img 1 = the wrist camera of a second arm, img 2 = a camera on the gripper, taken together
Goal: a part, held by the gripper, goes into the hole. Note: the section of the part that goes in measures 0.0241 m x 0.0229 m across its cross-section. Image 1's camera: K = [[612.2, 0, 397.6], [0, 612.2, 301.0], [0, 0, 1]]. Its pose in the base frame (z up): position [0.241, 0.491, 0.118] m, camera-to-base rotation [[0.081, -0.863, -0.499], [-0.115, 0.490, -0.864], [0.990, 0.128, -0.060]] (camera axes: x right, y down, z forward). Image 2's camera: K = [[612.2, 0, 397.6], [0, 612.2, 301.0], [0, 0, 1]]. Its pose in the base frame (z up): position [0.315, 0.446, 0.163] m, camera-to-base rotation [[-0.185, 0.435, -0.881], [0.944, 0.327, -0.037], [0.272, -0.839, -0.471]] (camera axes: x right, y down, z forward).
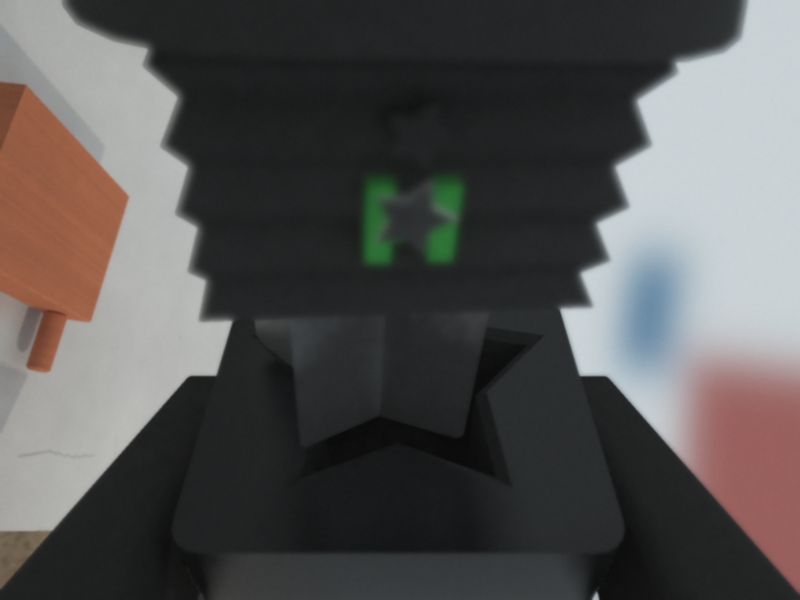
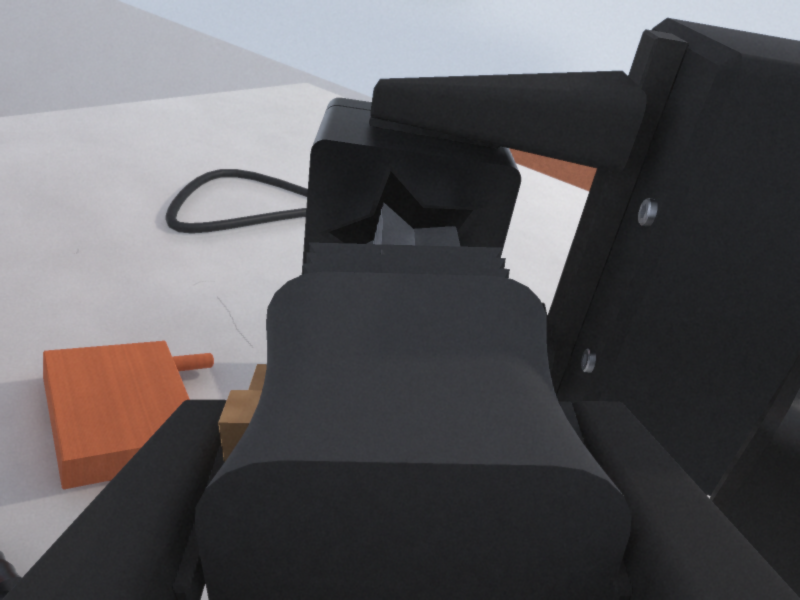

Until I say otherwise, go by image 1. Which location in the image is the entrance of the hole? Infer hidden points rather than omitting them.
[398, 370]
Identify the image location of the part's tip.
[373, 365]
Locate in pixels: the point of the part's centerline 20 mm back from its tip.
[380, 201]
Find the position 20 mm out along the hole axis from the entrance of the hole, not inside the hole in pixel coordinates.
[398, 209]
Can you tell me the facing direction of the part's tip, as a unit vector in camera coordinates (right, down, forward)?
[-0.06, 0.75, 0.66]
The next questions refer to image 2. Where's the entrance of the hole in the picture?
[404, 244]
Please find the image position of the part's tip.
[401, 257]
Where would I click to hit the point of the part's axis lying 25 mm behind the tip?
[403, 322]
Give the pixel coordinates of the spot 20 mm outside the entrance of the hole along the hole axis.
[404, 297]
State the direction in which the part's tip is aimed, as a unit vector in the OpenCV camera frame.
[-0.01, -0.49, 0.87]
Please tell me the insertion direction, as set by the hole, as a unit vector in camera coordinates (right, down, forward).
[0.01, -0.54, 0.84]
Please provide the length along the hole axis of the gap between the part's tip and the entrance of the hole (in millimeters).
0.8
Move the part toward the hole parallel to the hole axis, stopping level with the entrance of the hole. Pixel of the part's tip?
[401, 255]
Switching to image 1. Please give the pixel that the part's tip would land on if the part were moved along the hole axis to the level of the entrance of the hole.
[373, 370]
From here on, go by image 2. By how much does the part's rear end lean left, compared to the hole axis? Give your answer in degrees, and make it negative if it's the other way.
-1
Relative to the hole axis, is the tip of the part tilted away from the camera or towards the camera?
Away
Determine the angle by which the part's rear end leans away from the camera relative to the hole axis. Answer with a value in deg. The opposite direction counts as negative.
-3
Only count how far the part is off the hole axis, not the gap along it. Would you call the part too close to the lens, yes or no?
No
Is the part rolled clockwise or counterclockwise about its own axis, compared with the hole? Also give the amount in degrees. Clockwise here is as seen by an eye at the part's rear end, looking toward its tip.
7° counterclockwise
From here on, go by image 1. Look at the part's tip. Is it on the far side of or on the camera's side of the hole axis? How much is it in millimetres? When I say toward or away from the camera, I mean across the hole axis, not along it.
0.2 mm to the far side
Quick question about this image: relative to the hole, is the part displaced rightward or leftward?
It's displaced leftward.
